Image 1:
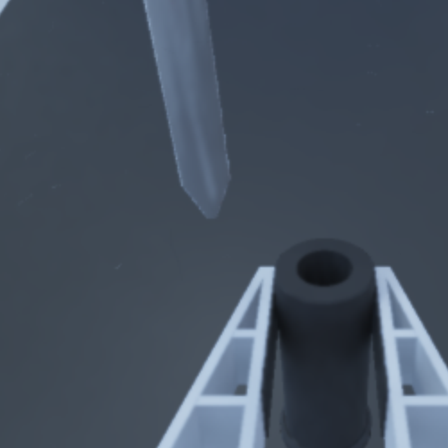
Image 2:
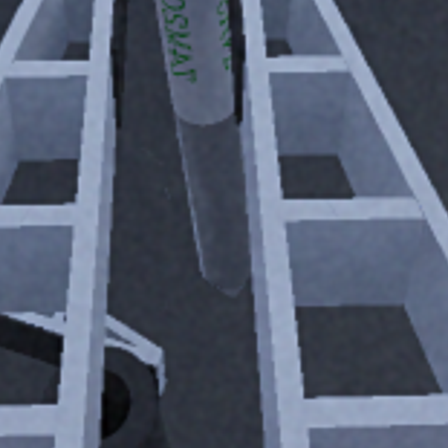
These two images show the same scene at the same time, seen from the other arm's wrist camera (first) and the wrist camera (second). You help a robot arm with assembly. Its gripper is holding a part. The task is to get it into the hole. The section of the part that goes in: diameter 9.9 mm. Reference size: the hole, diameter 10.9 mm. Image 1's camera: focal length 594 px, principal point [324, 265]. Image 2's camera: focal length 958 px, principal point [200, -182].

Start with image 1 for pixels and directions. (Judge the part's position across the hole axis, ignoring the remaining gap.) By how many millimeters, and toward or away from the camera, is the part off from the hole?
19.0 mm away from the camera.
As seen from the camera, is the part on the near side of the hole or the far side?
far
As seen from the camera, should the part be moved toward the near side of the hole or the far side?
near
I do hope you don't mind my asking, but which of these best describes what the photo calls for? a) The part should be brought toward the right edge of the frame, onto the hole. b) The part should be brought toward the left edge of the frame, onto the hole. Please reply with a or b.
a
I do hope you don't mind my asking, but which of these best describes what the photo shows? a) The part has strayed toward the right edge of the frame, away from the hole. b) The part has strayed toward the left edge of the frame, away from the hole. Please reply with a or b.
b
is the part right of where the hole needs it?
no
